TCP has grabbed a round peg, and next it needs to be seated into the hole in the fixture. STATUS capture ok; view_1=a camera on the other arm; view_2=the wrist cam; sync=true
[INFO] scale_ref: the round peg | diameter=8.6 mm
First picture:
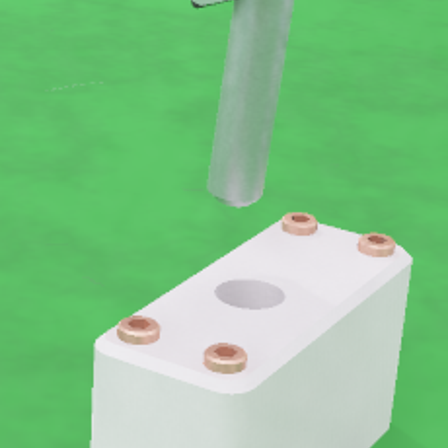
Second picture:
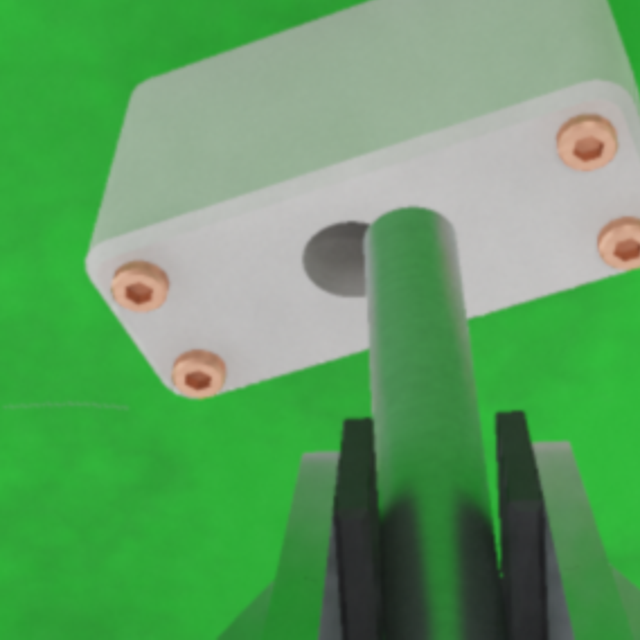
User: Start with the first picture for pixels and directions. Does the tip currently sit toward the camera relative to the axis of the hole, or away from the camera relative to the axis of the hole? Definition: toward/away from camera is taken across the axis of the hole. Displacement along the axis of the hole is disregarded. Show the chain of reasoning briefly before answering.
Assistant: The first picture: tip at (233, 199), hole at (249, 293)
The second picture: tip at (409, 230), hole at (352, 260)
Let g be the gap along the axis, d the offset away from the first picture's camera, and s the offset to the right in the first picture
s ≈ -3.6 mm
In the first picture it looks 14.2 mm out along the axis: 0.91 g + 0.42 d = 14.2
In the second picture it looks -2.9 mm out along the axis: 0.65 g - 0.59 d + 0.48 s = -2.9
Solving: g = 9.7 mm, d = 12.7 mm
Final answer: away
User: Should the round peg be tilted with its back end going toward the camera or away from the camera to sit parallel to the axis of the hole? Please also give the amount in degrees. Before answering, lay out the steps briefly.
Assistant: Tip at (233, 199)
20 mm back along its center line: (252, 74)
If it were straight, that would be at (243, 72)
The difference has a component of 0.8 px toward the camera
At about 2.0 px/mm, that's 0.8 / 2.0 = 0.4 mm
Its back end leans asin(0.4 / 20) = 1° that way, so its tip points away from the camera
Final answer: away, 1°
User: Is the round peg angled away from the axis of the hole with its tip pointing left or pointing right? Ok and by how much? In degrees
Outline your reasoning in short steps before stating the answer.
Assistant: Tip at (233, 199)
20 mm back along its center line: (252, 74)
If it were straight, that would be at (243, 72)
The difference has a component of 9.6 px right
At about 6.79 px/mm, that's 9.6 / 6.79 = 1.4 mm
Its back end leans asin(1.4 / 20) = 4° that way, so its tip points left
Final answer: left, 4°
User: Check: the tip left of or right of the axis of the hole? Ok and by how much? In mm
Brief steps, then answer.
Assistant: Tip at (233, 199), hole at (249, 293)
Gap along the axis ≈ 9.8 mm
Pushed straight in, it lands at (228, 257)
Its miss has a component of 23.9 px left
Scale that way ≈ 6.57 px/mm
Offset = 23.9 / 6.57 = 3.6 mm
Final answer: left, 3.6 mm
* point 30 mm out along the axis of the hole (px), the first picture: (266, 100)
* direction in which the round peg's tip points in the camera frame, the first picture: [-0.13, 0.88, 0.47]
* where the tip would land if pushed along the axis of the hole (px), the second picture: (407, 167)
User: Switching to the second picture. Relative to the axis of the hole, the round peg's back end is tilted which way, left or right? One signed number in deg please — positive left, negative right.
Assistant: -2
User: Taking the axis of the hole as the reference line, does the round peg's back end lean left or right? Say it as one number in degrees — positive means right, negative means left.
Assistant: 2
